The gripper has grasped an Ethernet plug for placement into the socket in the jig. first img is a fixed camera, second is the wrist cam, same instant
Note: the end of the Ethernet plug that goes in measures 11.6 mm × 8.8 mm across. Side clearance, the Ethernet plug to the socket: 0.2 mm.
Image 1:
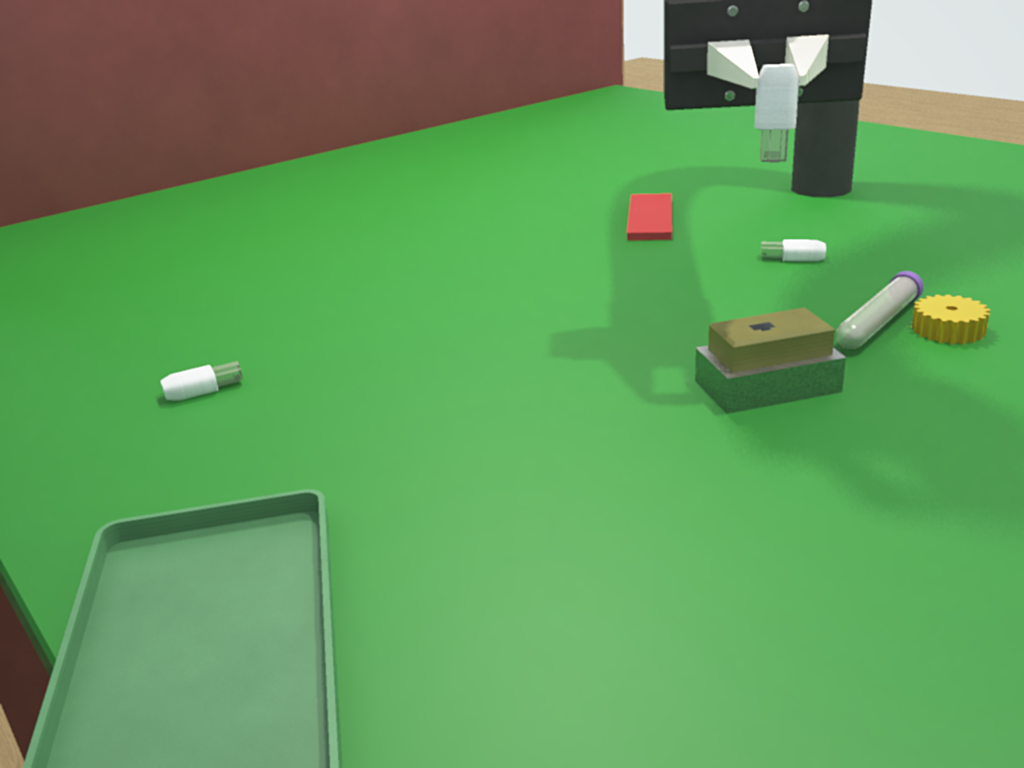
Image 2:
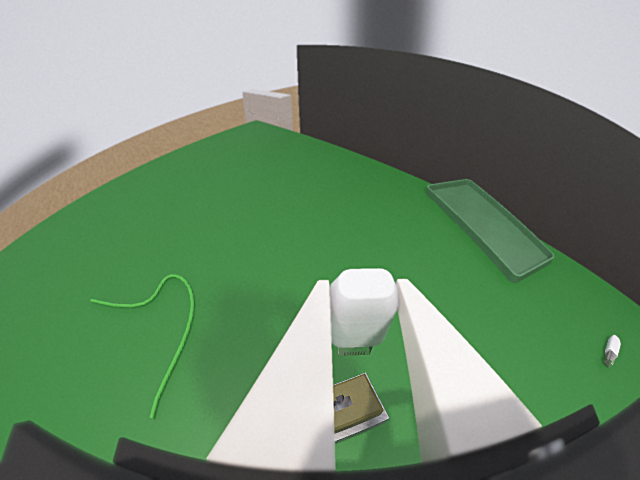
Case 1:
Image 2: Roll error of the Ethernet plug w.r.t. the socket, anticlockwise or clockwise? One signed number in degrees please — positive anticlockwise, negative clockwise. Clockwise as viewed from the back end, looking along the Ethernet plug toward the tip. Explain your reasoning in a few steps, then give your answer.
Across its tip, its midline runs from [337, 347] to [368, 346]
Matched to the socket, that would run from [338, 353] to [367, 341]
So it's rolled about 21° clockwise
Answer: -21

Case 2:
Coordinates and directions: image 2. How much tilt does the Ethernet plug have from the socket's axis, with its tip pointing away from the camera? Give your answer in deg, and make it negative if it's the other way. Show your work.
Tip at [353, 347]
30 mm back along its center line: [361, 309]
If it were straight, that would be at [361, 300]
The difference has a component of 8.3 px nearer to the camera
At about 2.86 px/mm, that's 8.3 / 2.86 = 2.9 mm
Its back end leans asin(2.9 / 30) = 6° that way, so its tip points further from the camera
Answer: 6
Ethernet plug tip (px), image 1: [772, 160]
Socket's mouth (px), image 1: [761, 326]
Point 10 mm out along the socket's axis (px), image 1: [762, 308]
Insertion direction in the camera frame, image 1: [0.06, 0.89, 0.46]
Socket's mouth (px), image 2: [342, 403]
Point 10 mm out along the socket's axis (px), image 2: [343, 399]
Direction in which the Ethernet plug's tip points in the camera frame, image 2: [0.03, 0.68, 0.73]
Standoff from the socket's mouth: 85.5 mm
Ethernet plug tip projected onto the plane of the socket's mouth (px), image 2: [341, 405]
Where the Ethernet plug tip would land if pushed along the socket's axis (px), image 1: [762, 325]
